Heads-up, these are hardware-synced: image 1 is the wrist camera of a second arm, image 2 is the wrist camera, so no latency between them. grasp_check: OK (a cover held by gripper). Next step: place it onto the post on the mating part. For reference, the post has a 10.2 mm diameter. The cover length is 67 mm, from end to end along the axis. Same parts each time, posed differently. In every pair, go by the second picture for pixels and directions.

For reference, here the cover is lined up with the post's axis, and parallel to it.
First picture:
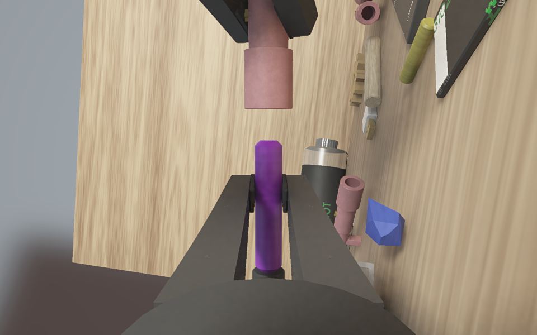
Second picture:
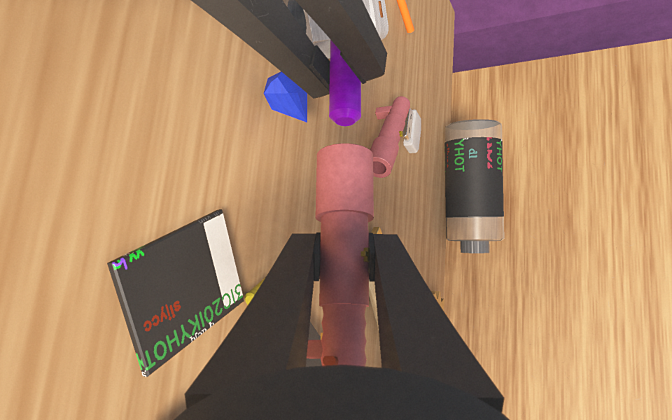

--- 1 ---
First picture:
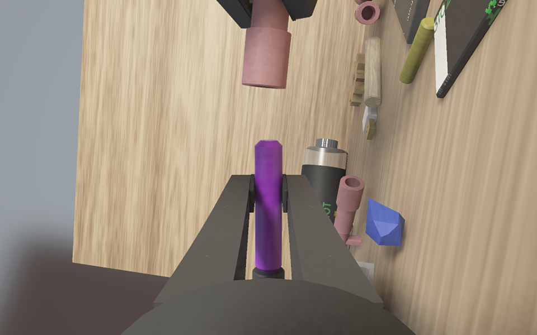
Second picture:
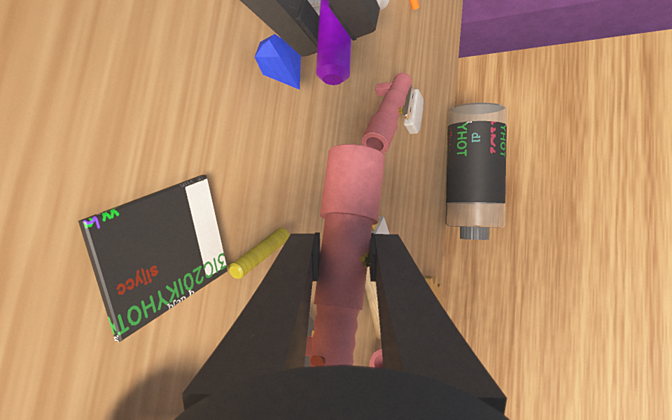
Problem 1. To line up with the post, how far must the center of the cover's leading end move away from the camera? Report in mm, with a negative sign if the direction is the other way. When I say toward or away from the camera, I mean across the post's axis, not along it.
-9
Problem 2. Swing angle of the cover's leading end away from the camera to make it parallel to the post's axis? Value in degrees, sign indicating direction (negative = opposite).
+3
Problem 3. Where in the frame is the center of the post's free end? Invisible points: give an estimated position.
[332, 79]
